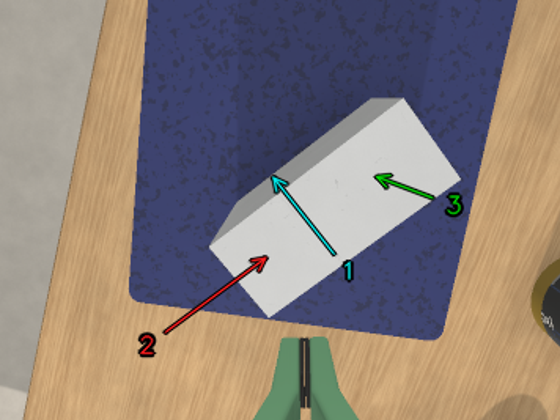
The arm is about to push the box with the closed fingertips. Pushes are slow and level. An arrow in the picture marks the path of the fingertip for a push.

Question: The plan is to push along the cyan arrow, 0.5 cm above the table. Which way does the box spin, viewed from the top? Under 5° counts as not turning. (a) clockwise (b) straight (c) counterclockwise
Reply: a
